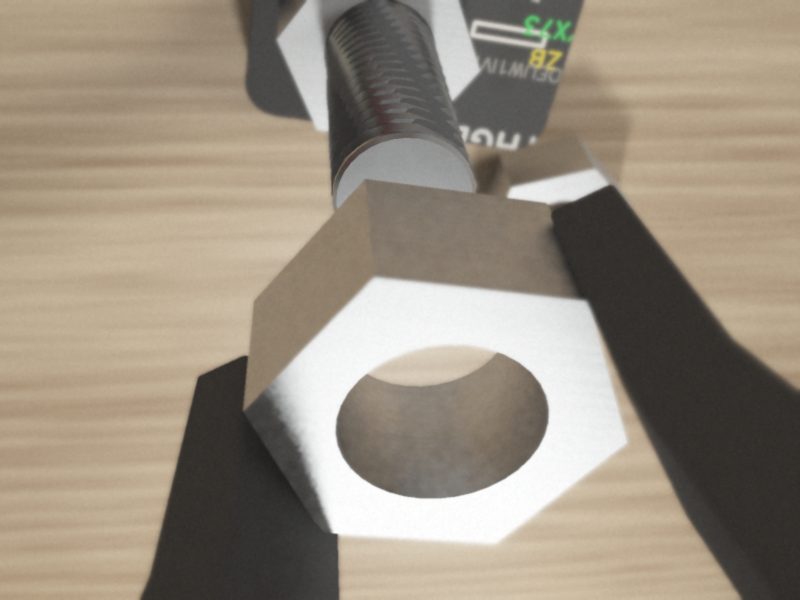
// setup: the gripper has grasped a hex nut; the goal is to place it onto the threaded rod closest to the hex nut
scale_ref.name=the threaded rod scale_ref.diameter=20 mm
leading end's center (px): (424, 316)
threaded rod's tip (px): (404, 200)
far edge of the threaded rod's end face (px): (414, 256)
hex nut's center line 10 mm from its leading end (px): (434, 377)
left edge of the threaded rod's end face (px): (337, 212)
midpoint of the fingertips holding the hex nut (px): (433, 349)
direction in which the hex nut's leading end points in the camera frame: [-0.08, -0.59, 0.80]
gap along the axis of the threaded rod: 25 mm
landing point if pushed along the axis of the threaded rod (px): (404, 200)
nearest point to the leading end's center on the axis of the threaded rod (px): (424, 317)
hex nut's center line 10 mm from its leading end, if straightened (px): (434, 377)
